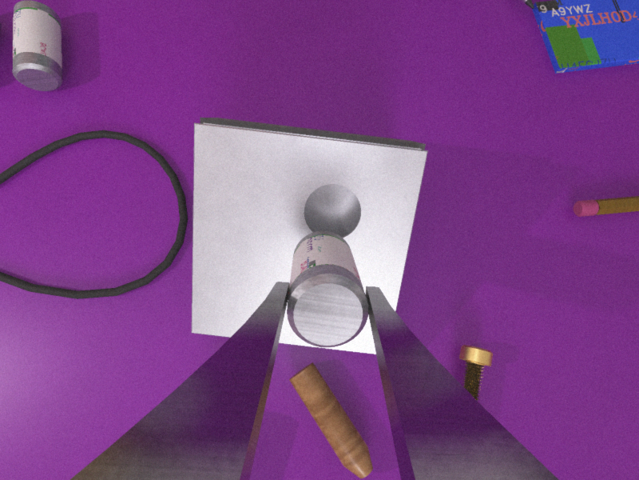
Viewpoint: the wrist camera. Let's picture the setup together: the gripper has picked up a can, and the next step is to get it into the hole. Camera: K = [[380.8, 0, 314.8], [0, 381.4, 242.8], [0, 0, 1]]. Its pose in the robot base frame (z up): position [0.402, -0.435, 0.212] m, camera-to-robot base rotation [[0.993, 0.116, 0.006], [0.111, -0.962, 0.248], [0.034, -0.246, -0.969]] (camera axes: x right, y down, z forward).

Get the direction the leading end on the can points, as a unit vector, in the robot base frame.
[-0.05, 0.53, -0.85]
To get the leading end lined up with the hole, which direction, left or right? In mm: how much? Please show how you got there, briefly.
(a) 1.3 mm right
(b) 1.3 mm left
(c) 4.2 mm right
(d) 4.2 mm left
Leading end at [322, 257], hole at [332, 212]
Gap along the axis ≈ 19.0 mm
Pushed straight in, it lands at [323, 243]
Its miss has a component of 9.5 px left
Scale that way ≈ 2.24 px/mm
Offset = 9.5 / 2.24 = 4.2 mm
Final answer: c
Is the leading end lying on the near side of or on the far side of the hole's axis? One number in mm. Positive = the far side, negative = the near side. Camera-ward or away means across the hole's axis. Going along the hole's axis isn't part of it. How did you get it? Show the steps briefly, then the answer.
Leading end at [322, 257], hole at [332, 212]
Gap along the axis ≈ 19.0 mm
Pushed straight in, it lands at [323, 243]
Its miss has a component of 30.7 px to the far side
Scale that way ≈ 2.16 px/mm
Offset = 30.7 / 2.16 = 14.2 mm
Final answer: +14.2
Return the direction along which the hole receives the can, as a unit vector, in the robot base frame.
[0.00, 0.53, -0.84]
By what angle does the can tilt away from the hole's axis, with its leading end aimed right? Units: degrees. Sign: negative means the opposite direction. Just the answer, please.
-3
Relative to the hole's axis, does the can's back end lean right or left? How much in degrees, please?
Right, 3°
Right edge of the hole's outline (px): [361, 212]
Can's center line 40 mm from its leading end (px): [326, 302]
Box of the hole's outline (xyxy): [304, 184, 361, 239]
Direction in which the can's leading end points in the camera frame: [-0.02, -0.31, 0.95]
